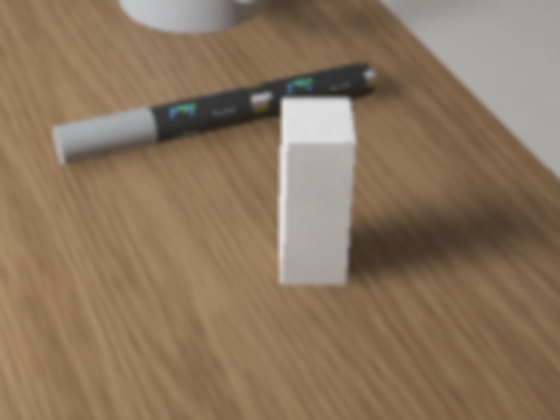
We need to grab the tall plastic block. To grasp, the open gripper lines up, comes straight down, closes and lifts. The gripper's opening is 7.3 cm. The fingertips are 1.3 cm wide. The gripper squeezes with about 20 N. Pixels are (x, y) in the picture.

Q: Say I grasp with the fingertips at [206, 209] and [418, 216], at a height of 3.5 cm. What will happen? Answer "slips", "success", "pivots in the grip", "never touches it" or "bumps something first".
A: success
